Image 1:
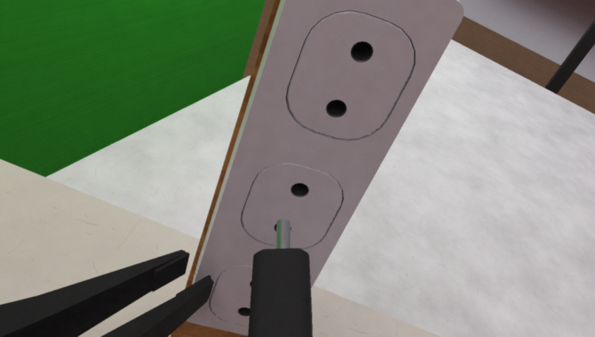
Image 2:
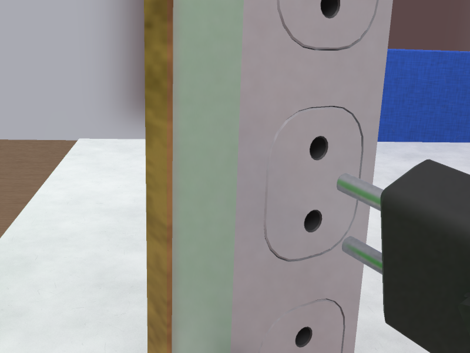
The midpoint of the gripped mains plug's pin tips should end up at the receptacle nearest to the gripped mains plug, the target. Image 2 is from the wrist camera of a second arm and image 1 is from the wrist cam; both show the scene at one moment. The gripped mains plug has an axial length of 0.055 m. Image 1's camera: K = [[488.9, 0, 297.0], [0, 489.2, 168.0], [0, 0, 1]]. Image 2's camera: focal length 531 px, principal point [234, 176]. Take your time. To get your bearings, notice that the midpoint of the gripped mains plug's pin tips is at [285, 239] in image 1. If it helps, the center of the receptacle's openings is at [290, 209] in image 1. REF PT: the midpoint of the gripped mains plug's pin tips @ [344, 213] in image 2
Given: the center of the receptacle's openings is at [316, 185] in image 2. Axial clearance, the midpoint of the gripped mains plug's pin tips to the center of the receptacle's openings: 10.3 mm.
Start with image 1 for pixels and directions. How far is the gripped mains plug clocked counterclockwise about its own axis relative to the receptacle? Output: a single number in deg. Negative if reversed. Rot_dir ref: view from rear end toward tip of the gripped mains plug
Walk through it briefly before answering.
Across its tip, its midline runs from [279, 239] to [291, 238]
Matched to the receptacle, that would run from [279, 237] to [291, 240]
So it's rolled about 21° counterclockwise
=> +21
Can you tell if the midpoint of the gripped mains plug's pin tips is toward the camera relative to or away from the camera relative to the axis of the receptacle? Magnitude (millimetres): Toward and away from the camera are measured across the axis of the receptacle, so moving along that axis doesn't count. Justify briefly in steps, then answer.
Image 1: tip at [285, 239], receptacle at [290, 209]
Image 2: tip at [344, 213], receptacle at [316, 185]
Let g be the gap along the axis, d the offset away from image 1's camera, and s the offset to the right in image 1
s ≈ -1.1 mm
In image 1 it looks 9.9 mm out along the axis: 0.67 g + 0.74 d = 9.9
In image 2 it looks 3.8 mm across the axis (down is positive): 0.79 d - 0.61 s = 3.8
Solving: g = 10.4 mm, d = 4.0 mm
=> away, 4.0 mm
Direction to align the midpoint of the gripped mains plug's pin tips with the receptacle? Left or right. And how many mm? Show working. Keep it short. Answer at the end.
Tip at [285, 239], receptacle at [290, 209]
Gap along the axis ≈ 10.3 mm
Pushed straight in, it lands at [287, 217]
Its miss has a component of 3.2 px left
Scale that way ≈ 2.86 px/mm
Offset = 3.2 / 2.86 = 1.1 mm
=> right, 1.1 mm
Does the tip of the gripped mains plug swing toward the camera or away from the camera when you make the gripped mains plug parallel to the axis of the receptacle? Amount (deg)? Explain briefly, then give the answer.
Tip at [285, 239]
30 mm back along its center line: [284, 323]
If it were straight, that would be at [279, 314]
The difference has a component of 9.3 px away from the camera
At about 2.08 px/mm, that's 9.3 / 2.08 = 4.5 mm
Its rear end leans asin(4.5 / 30) = 9° that way, so its tip points toward the camera
=> away, 9 degrees
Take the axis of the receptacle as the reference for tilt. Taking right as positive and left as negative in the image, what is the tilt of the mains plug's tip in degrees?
-3°
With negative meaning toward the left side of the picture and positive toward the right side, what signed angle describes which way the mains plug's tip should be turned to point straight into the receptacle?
+3°
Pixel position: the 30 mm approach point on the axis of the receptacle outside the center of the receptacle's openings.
[286, 277]
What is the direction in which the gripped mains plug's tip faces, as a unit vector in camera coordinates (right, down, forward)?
[-0.01, -0.72, 0.69]
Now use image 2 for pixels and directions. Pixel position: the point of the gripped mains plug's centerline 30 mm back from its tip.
[460, 275]
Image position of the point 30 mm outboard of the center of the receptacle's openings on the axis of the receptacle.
[414, 223]
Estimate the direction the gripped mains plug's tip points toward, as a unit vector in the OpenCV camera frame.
[-0.62, -0.35, 0.70]
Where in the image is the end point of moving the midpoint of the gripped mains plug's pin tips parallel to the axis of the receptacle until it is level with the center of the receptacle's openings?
[314, 201]
